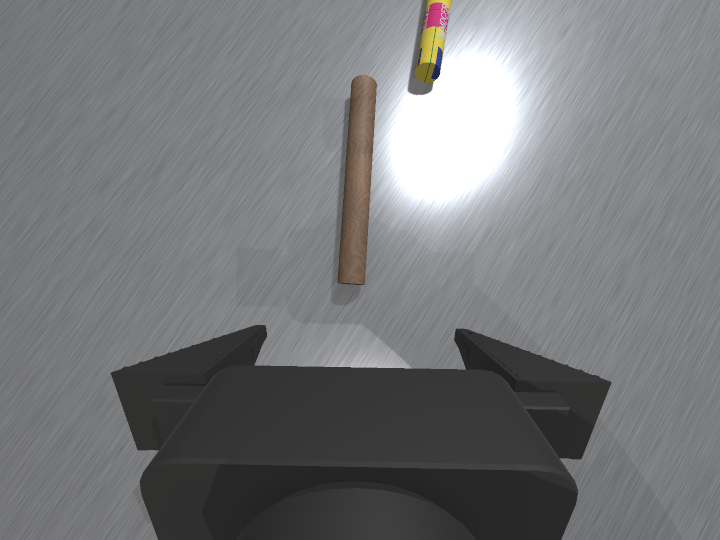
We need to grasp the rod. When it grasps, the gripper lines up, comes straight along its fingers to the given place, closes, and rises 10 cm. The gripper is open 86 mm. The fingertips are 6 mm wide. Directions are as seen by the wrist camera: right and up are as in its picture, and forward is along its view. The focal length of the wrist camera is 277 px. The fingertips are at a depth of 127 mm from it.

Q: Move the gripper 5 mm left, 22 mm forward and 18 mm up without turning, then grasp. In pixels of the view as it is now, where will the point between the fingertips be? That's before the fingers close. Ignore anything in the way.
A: [350, 289]

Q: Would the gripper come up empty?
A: Yes.
